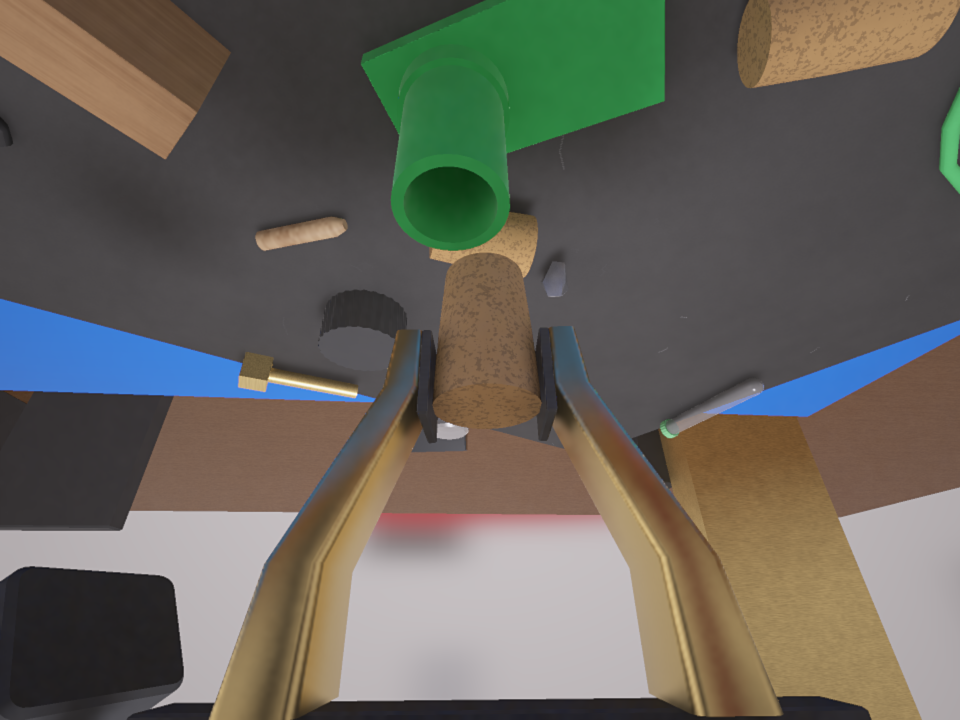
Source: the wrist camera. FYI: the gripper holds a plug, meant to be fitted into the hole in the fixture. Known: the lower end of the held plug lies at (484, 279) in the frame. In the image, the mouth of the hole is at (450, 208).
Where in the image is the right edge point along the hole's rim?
(497, 208)

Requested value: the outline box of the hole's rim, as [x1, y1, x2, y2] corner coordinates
[403, 166, 497, 242]

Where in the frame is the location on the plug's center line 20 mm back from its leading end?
(485, 335)

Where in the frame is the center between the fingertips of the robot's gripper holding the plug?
(485, 349)

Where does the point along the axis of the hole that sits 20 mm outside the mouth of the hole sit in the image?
(449, 260)

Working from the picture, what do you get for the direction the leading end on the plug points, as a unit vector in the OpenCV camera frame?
[-0.01, -0.86, 0.51]

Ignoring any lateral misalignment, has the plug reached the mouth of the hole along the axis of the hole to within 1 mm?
No

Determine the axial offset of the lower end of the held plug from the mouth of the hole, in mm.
11.7

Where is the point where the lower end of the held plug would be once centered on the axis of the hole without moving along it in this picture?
(449, 237)

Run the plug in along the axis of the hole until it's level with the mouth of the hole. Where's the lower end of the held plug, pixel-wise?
(483, 251)

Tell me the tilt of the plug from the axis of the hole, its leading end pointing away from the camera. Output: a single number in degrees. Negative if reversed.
0

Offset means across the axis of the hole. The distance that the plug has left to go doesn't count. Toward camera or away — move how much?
16.8 mm toward the camera.
